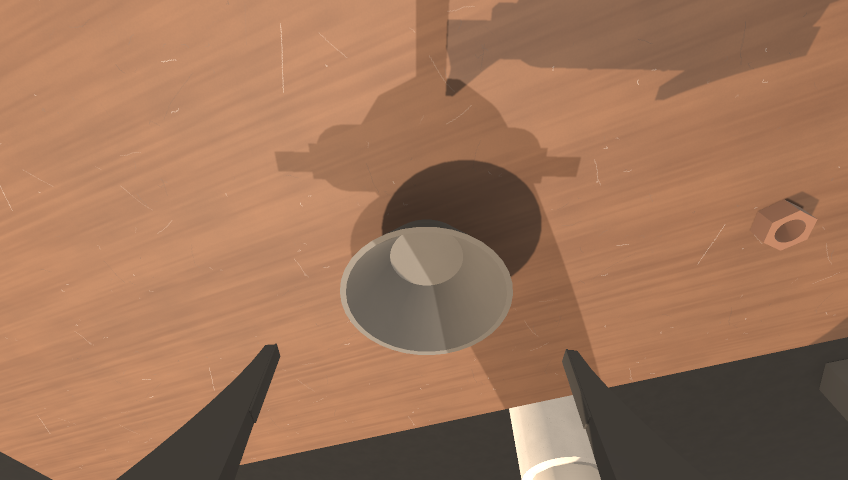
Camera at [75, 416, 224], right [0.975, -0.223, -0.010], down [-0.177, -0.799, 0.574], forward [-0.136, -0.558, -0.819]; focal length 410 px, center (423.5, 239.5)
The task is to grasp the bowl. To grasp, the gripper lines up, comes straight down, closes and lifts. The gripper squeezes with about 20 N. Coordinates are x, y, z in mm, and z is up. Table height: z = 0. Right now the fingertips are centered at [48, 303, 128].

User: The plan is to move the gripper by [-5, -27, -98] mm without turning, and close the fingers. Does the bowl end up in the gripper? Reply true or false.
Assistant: true

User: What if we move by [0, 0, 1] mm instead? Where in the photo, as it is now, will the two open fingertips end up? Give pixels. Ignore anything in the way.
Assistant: [277, 352] and [564, 357]

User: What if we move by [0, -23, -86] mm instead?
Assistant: [342, 254] and [523, 257]

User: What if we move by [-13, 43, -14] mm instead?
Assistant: [199, 237] and [507, 243]
